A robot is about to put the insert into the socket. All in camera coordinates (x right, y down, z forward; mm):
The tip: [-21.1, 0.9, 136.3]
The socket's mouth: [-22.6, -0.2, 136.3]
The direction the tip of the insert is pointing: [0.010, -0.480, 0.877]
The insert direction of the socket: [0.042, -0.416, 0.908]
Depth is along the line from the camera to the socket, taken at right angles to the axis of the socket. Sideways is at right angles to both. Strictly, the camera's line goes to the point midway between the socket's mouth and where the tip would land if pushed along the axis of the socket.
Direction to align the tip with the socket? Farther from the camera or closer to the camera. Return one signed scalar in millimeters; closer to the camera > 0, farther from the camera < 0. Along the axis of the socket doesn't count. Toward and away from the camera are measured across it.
0.2

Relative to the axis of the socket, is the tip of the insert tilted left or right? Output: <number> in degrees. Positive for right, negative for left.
-3

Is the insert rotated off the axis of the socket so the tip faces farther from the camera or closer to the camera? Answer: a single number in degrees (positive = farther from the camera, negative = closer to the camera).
-3

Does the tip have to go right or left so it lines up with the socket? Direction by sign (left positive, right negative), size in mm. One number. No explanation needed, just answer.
1.8
